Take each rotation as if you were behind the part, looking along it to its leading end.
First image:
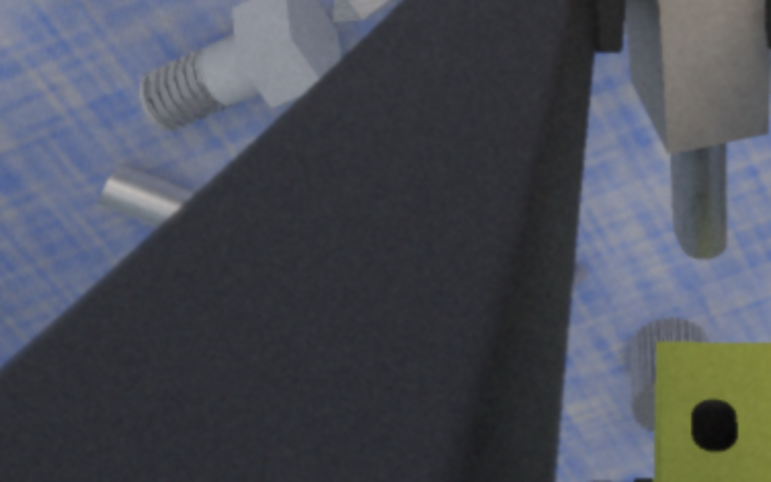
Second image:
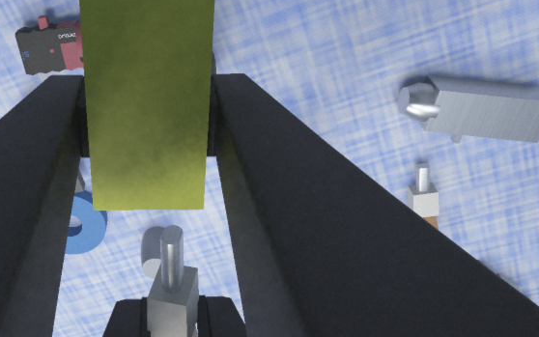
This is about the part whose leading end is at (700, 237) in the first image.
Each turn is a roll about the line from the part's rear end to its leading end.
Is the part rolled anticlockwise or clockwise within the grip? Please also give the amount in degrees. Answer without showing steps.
16.9° anticlockwise
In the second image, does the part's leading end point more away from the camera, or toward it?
toward
